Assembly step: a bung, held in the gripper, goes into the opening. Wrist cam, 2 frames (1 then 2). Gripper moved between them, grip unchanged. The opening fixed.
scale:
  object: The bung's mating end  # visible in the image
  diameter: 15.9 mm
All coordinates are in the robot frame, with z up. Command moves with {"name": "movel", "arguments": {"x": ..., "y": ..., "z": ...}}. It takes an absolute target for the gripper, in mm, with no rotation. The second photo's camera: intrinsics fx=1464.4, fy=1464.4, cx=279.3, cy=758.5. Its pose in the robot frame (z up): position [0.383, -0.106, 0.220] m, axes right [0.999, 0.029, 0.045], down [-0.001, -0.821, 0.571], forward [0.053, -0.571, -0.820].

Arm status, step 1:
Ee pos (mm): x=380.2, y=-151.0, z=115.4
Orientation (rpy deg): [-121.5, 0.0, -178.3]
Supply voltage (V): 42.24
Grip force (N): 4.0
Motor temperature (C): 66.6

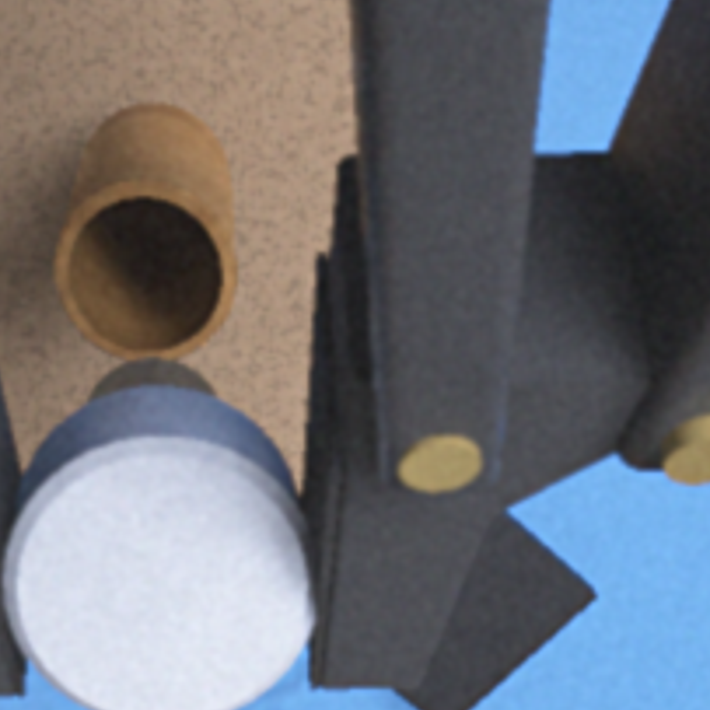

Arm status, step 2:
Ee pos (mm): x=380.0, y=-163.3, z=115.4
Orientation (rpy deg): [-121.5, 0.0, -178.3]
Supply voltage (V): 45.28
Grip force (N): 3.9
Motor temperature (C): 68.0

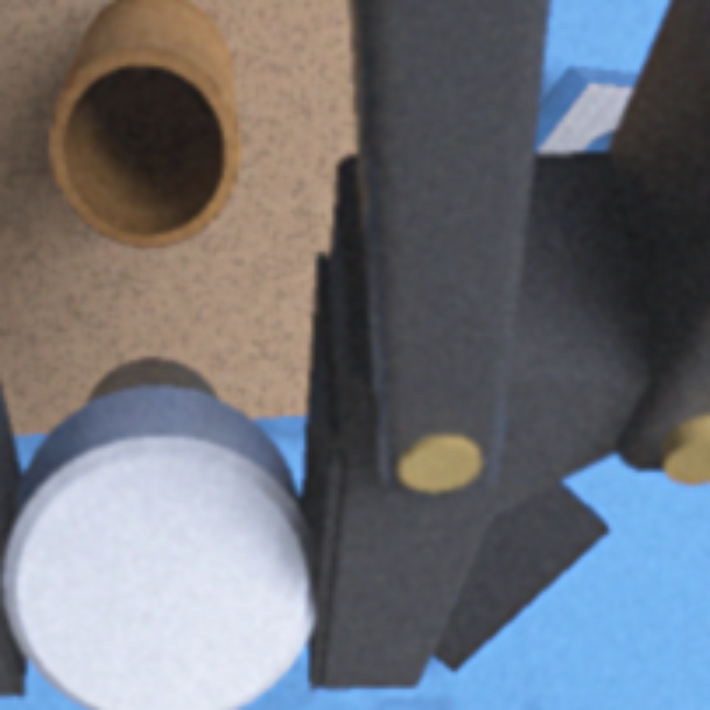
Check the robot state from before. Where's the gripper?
x=380.0, y=-163.3, z=115.4
